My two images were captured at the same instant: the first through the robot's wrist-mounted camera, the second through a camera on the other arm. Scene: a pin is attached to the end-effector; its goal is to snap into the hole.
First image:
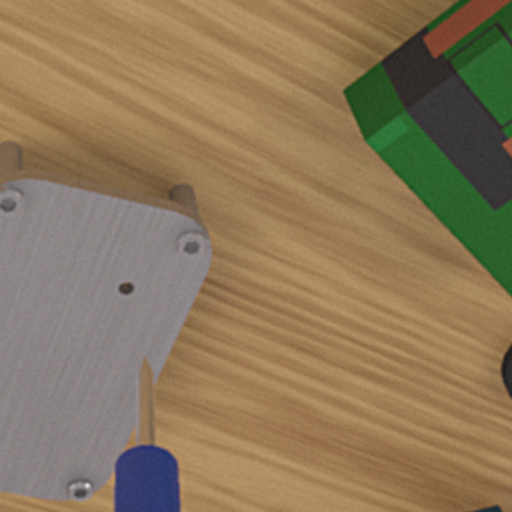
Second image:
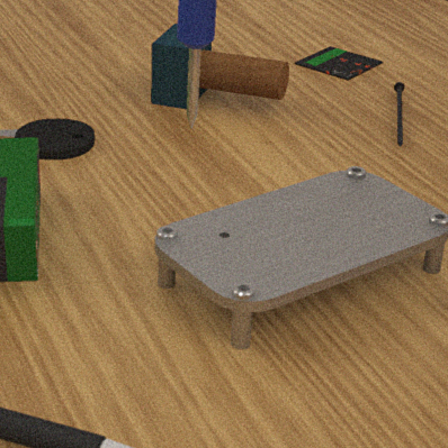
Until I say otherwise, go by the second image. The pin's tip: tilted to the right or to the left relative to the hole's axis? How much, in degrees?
Left, 1°

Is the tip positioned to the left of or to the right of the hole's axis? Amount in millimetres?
Left, 9.6 mm

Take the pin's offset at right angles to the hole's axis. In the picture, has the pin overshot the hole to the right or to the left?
It has overshot to the left.

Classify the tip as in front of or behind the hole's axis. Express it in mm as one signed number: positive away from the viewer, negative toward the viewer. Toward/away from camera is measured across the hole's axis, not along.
-13.7

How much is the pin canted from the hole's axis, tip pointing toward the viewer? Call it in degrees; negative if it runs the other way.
-5

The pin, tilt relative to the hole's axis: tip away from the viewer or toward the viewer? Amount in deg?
Away, 5°

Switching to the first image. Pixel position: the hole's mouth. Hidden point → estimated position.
(126, 288)

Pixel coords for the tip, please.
(144, 357)

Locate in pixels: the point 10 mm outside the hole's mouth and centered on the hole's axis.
(130, 323)

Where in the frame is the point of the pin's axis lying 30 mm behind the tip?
(147, 499)

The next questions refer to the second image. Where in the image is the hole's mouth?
(224, 235)

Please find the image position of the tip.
(191, 128)

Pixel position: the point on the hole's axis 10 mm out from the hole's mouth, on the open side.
(226, 202)

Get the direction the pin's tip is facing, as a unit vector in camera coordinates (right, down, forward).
[-0.02, 0.80, 0.61]

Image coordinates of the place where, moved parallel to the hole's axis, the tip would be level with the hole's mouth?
(187, 259)

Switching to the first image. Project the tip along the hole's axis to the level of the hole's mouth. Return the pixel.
(126, 215)

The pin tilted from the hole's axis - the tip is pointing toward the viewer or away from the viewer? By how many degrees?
Away, 4°

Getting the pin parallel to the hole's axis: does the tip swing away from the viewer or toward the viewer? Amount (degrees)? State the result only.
Toward, 4°
